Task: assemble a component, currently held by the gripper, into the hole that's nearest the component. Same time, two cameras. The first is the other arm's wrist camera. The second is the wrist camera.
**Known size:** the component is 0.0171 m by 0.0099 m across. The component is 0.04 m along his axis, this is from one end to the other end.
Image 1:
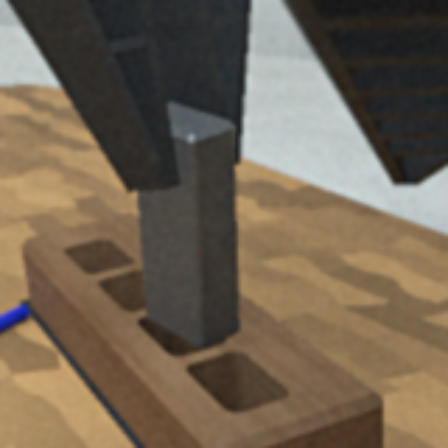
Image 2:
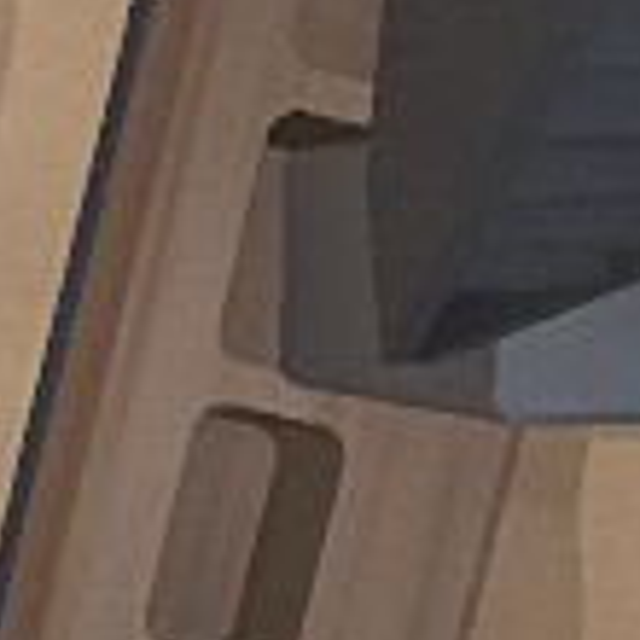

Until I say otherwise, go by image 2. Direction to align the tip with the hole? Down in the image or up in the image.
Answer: up
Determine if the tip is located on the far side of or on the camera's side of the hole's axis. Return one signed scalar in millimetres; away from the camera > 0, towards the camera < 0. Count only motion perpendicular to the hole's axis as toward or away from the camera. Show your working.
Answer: Image 2: tip at (347, 266), hole at (318, 248)
Image 1: tip at (192, 325), hole at (180, 330)
Let g be the gap along the axis, d the offset away from image 2's camera, and s the offset downward in image 2
s ≈ 1.7 mm
In image 2 it looks 1.6 mm out along the axis: 0.33 g + 0.94 d - 0.01 s = 1.6
In image 1 it looks 0.6 mm out along the axis: 0.89 g + 0.34 d - 0.31 s = 0.6
Solving: g = 0.7 mm, d = 1.5 mm
=> 1.5
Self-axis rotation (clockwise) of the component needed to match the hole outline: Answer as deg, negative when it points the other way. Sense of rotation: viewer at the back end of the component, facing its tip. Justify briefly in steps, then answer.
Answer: Across its tip, its midline runs from (345, 373) to (349, 158)
Matched to the hole, that would run from (317, 370) to (377, 161)
So it's rolled about 15° counterclockwise
=> 15
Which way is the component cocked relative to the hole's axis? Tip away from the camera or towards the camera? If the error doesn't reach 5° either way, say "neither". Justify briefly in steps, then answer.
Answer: If it were straight, the component would be seen about 20° from end-on
It's seen about 19° from end-on
Its back end leans 20 - 19 = 1° towards the camera, so its tip points away from the camera
=> neither
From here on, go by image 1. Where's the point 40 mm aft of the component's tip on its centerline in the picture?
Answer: (181, 118)
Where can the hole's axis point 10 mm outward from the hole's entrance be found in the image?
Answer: (175, 281)
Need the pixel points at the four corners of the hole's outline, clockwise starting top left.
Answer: (133, 319), (187, 304), (231, 341), (173, 359)
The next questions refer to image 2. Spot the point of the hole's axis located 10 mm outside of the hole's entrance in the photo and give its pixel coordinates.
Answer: (368, 236)
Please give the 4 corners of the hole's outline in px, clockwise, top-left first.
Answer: (273, 104), (428, 139), (363, 391), (209, 356)
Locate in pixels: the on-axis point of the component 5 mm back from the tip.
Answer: (371, 267)
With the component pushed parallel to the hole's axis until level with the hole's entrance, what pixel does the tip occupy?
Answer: (343, 267)
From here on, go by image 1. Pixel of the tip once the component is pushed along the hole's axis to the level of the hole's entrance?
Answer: (193, 329)
